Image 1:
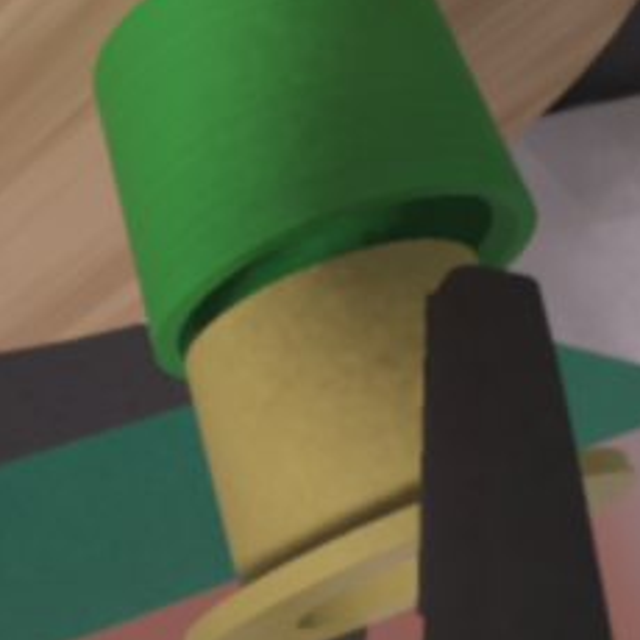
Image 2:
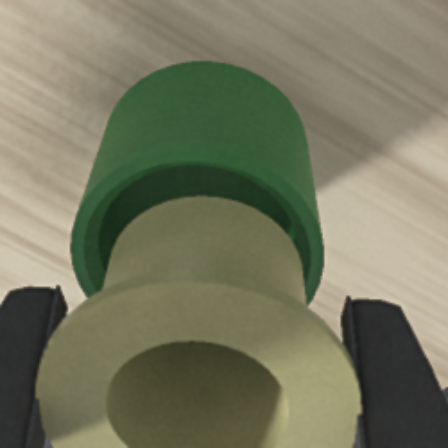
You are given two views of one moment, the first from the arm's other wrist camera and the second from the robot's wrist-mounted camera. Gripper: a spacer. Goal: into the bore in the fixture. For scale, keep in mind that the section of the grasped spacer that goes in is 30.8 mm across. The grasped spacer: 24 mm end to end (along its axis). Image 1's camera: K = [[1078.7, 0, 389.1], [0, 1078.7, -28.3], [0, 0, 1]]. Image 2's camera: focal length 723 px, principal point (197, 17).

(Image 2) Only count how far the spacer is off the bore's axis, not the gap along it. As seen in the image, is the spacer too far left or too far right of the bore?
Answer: Too far right
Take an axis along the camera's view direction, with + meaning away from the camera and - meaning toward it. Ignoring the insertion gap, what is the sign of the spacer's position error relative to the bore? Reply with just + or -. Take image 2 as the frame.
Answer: +
